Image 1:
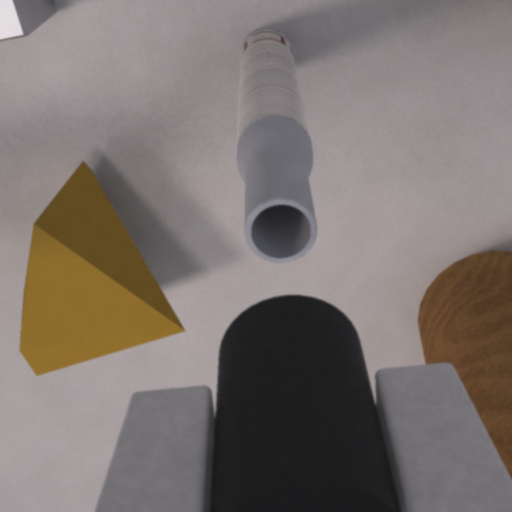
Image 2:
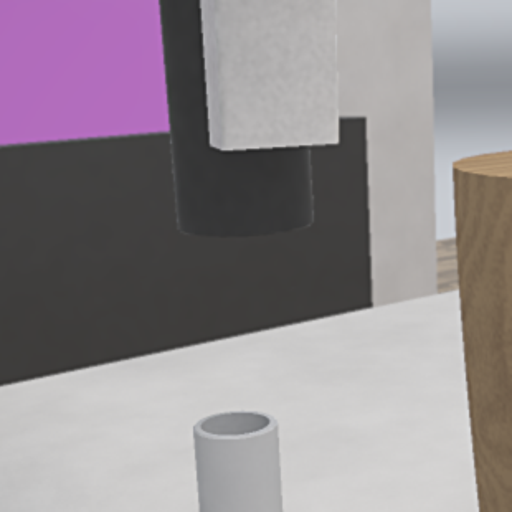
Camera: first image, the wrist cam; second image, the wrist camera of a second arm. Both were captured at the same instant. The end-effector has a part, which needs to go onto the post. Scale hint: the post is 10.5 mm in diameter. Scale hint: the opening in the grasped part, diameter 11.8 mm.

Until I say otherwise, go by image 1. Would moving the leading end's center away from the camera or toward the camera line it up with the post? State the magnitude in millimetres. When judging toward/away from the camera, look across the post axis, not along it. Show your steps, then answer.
Image 1: leading end at (290, 355), post at (281, 231)
Image 2: leading end at (246, 226), post at (235, 423)
Let g be the gap along the axis, d the offset away from image 1's camera, and s the offset to the right in image 1
s ≈ -0.1 mm
In image 1 it looks 13.9 mm out along the axis: 0.46 g + 0.89 d = 13.9
In image 2 it looks 23.3 mm out along the axis: 0.95 g + 0.06 d + 0.31 s = 23.3
Solving: g = 24.4 mm, d = 3.0 mm
=> 3.0 mm toward
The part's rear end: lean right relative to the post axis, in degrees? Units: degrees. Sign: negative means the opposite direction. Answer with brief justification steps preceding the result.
Leading end at (290, 355)
20 mm back along its center line: (302, 493)
If it were straight, that would be at (301, 494)
The difference has a component of 1.5 px right
At about 11.29 px/mm, that's 1.5 / 11.29 = 0.1 mm
Its rear end leans asin(0.1 / 20) = 0° that way
=> 0
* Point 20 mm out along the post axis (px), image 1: (287, 311)
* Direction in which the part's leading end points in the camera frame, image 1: [-0.07, -0.34, 0.94]
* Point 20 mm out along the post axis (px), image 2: (224, 265)
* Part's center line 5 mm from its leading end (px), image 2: (243, 184)
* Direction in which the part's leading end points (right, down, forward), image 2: [0.04, 0.97, 0.24]
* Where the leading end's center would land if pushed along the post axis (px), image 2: (258, 420)
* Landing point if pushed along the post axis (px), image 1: (281, 249)
